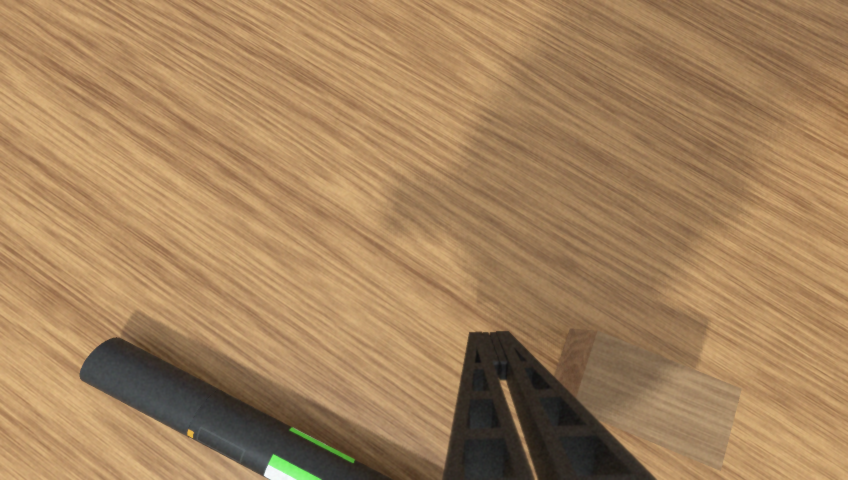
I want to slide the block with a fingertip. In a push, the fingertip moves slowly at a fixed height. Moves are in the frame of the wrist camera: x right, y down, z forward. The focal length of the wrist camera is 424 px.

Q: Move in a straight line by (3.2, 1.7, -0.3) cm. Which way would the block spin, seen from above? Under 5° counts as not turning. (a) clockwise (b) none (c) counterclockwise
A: c

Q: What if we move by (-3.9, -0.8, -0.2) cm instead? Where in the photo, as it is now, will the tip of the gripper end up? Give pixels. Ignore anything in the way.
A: (363, 317)
